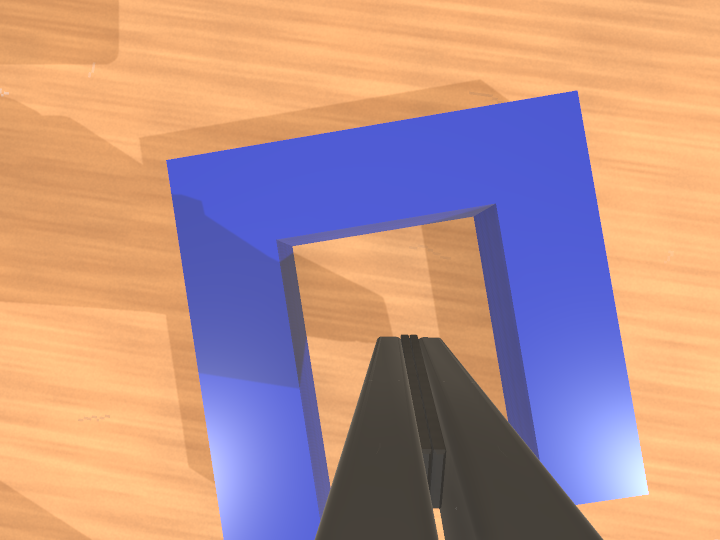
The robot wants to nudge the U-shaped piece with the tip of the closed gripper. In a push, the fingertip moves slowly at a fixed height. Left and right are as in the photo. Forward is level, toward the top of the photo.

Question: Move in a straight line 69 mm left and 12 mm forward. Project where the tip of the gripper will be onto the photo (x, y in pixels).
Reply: (137, 307)

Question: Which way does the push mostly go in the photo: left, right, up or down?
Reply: left

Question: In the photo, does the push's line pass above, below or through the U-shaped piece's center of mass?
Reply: Below it

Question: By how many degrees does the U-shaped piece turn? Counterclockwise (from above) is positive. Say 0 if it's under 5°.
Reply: -20
